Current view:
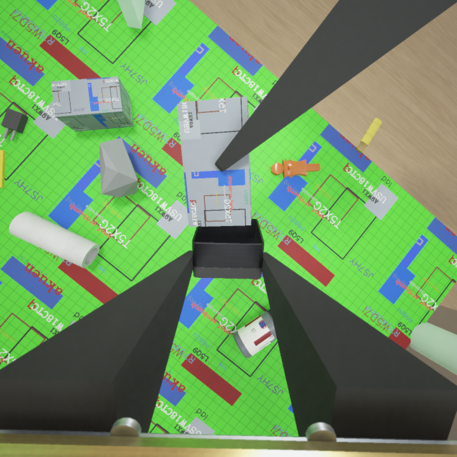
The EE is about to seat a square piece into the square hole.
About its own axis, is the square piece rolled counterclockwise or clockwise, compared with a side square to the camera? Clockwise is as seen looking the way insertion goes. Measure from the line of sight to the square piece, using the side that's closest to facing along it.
clockwise
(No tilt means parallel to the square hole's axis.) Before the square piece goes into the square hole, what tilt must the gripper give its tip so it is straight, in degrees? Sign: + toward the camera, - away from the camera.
-8°
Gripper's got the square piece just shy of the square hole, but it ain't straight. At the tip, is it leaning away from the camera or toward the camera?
Toward
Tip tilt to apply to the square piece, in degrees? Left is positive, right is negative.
+4°
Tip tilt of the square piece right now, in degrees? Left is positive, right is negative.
-4°
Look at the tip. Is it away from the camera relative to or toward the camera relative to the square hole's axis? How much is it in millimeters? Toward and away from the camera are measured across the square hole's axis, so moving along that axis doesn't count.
0.7 mm away
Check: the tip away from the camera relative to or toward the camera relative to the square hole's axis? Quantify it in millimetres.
0.7 mm away
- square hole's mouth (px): (228, 229)
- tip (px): (223, 219)
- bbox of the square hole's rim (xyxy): [193, 217, 262, 243]
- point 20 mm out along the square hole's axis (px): (229, 199)
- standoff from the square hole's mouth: 6.5 mm
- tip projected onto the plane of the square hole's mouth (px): (223, 228)
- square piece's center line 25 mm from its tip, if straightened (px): (223, 181)
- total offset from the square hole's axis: 3.6 mm
